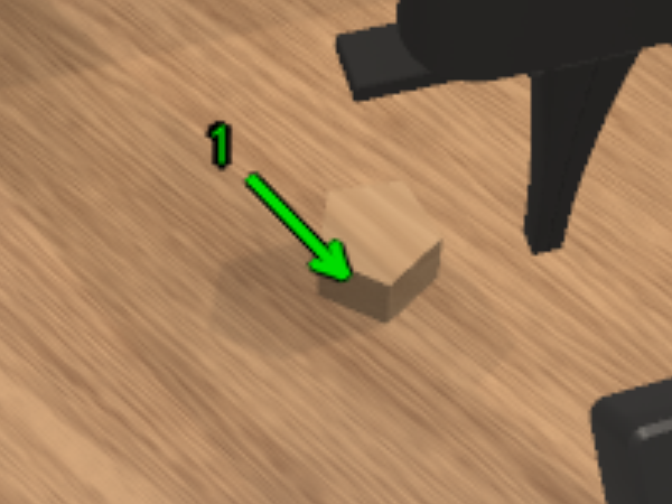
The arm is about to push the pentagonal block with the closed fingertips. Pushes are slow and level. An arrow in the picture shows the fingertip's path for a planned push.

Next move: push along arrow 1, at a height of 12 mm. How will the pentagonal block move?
It slides, and turns counterclockwise by about 30° (seen from above).
